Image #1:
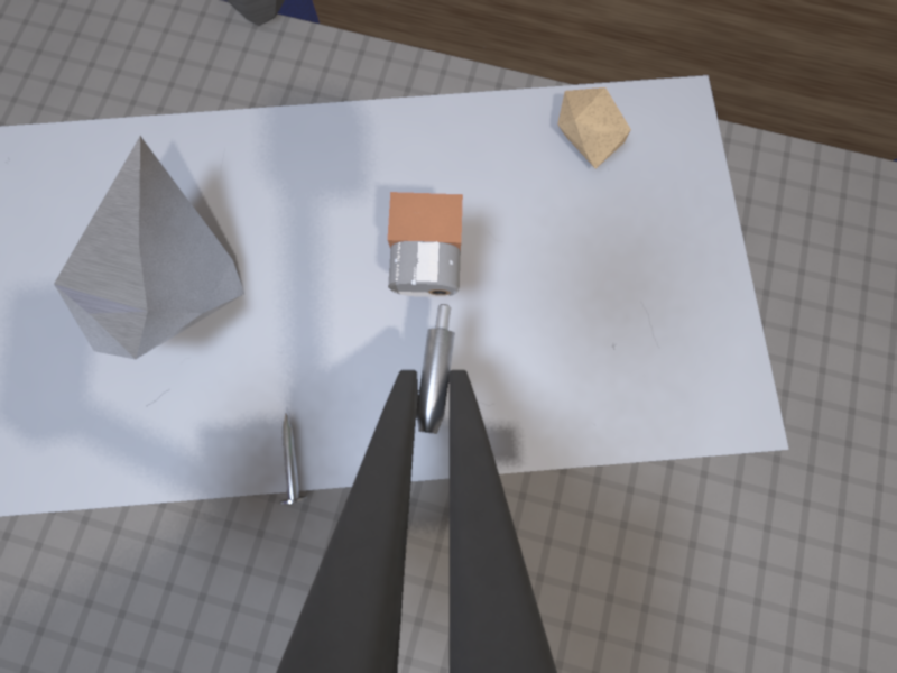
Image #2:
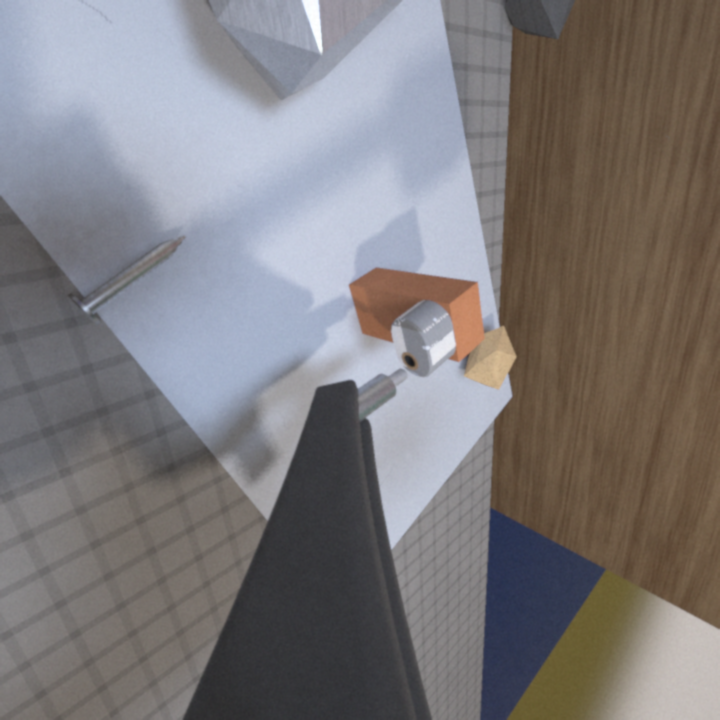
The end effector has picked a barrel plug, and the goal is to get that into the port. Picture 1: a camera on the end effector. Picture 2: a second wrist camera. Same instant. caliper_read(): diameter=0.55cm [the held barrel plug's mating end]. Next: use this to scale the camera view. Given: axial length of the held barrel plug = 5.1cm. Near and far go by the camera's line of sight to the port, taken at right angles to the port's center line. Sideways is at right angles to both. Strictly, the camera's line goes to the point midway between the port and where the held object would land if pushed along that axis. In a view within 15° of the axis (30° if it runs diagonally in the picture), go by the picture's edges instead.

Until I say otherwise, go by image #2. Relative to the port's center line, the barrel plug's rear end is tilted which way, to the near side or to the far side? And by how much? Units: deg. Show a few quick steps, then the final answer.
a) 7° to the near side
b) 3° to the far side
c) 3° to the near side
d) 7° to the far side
If it were straight, the barrel plug would be seen about 57° from end-on
It's seen about 54° from end-on
Its rear end leans 57 - 54 = 3° to the near side, so its tip points to the far side
Answer: c

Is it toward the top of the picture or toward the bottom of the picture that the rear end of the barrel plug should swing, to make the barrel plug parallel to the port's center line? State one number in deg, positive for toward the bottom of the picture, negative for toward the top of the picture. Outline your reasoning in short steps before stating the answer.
Tip at (403,373)
20 mm back along its center line: (370,396)
If it were straight, that would be at (371,400)
The difference has a component of 3.3 px toward the top of the picture
At about 2.51 px/mm, that's 3.3 / 2.51 = 1.3 mm
Its rear end leans asin(1.3 / 20) = 4° that way, so its tip points toward the bottom of the picture
Answer: 4
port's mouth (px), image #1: (439,292)
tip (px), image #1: (444,305)
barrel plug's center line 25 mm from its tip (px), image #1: (436,365)
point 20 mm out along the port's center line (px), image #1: (437,340)
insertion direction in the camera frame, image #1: [0.04, -0.98, 0.18]
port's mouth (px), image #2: (409,361)
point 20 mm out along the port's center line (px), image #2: (378,387)
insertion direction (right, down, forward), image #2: [0.69, -0.53, 0.49]
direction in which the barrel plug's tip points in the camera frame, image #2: [0.71, -0.45, 0.54]
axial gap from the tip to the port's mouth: 5.4 mm
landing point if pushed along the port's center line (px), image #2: (412,366)
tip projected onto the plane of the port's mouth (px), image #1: (445,292)

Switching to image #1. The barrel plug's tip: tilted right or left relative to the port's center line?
right

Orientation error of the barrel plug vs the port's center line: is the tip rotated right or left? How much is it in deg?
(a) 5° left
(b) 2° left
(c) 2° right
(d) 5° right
d
